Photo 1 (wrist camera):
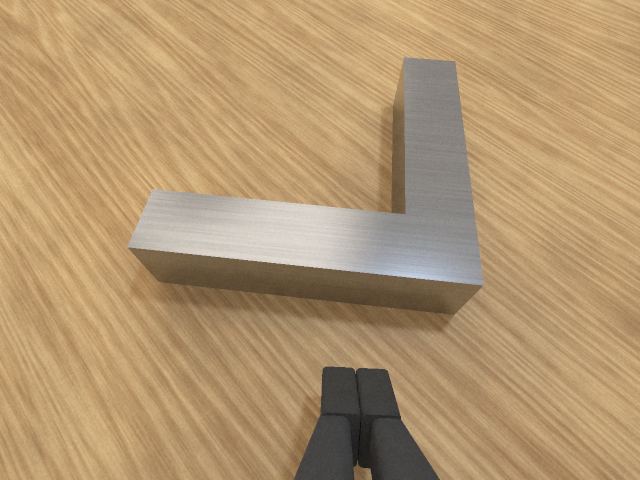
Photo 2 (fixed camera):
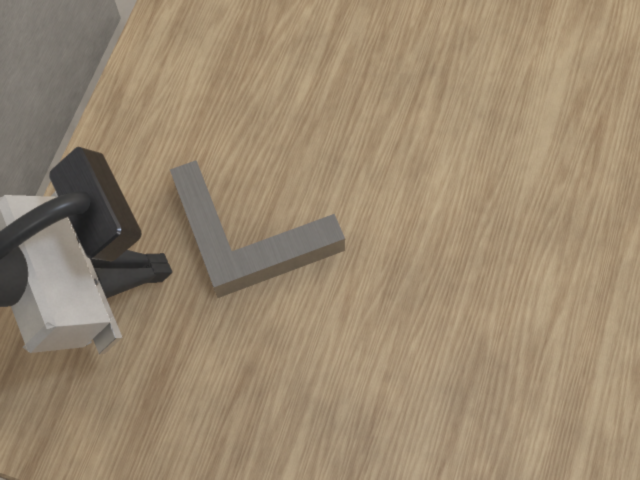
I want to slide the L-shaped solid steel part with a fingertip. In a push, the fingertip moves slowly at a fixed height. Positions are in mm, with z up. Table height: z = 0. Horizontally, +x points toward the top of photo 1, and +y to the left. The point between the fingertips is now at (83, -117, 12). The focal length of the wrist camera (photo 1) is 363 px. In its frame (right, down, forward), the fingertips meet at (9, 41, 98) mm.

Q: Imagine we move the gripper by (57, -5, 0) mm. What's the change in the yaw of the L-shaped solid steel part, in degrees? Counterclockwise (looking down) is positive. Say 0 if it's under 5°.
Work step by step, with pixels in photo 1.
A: The push goes from (353, 391) to (361, 216).
In photo 1, it goes mostly up.
The center of mass is at (364, 203).
The push's line passes through the center of mass.
Pushing up, through the center of mass, slides it with almost no turn.
Answer: 0

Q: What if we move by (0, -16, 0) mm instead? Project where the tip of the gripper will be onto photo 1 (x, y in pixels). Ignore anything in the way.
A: (411, 391)

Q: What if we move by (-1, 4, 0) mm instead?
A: (337, 394)
